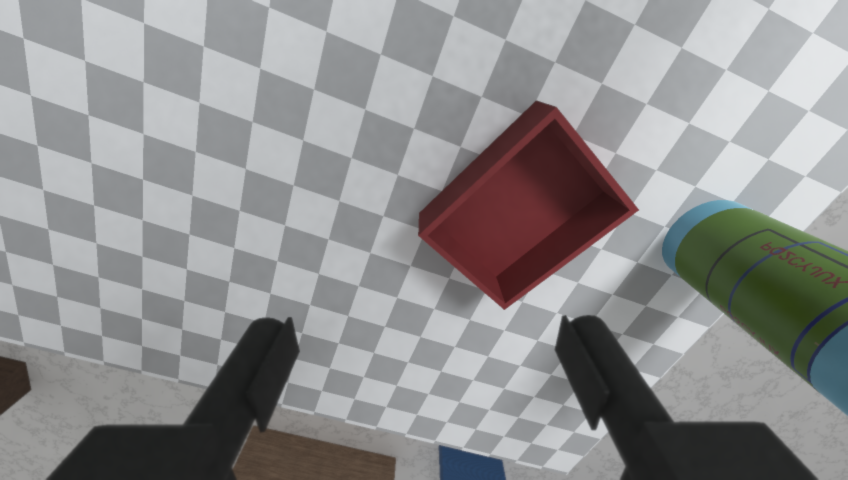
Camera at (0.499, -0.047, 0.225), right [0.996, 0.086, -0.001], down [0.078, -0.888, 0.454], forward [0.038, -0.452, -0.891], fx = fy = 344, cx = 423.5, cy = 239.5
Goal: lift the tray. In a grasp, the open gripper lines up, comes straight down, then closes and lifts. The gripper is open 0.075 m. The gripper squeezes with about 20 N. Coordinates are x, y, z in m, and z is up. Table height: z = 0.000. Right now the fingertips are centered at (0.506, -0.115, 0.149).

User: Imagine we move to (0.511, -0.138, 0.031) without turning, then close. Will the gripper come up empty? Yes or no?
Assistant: No

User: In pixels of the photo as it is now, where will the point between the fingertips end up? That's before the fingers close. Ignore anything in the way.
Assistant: (431, 231)
